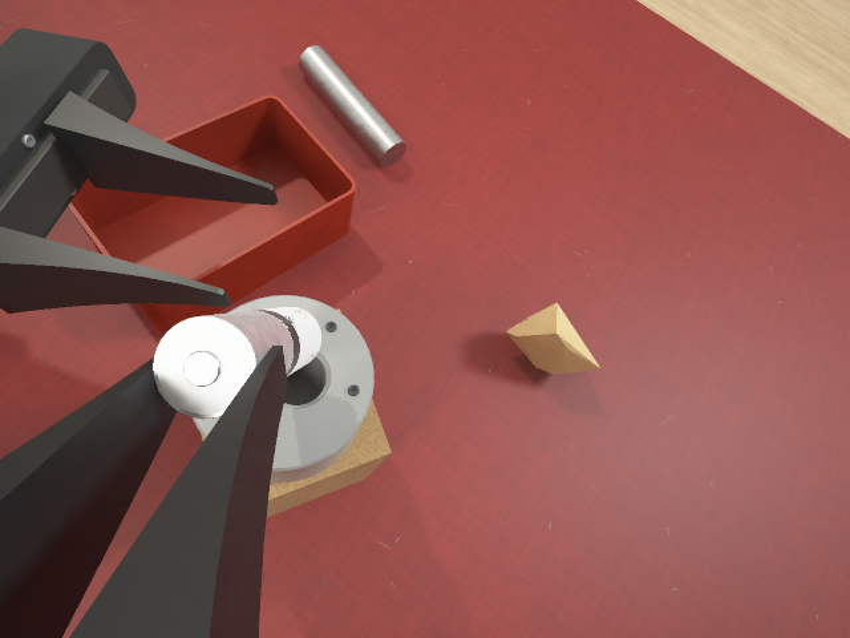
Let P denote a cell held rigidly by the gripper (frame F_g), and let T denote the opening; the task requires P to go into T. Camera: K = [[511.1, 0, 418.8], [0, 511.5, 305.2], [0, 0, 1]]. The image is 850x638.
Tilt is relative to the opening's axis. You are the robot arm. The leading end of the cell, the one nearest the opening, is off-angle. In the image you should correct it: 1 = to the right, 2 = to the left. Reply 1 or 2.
2
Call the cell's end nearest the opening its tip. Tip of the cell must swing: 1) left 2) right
1
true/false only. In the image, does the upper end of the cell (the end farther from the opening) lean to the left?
true
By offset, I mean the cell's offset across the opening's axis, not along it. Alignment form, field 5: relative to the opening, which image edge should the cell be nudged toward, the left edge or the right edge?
Right edge
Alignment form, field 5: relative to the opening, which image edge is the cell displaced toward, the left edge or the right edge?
Left edge
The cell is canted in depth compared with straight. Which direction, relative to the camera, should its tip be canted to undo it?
Toward the camera
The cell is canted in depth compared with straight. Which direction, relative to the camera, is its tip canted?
Away from the camera
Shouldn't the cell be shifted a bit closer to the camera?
Yes
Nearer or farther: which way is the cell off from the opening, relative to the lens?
Farther
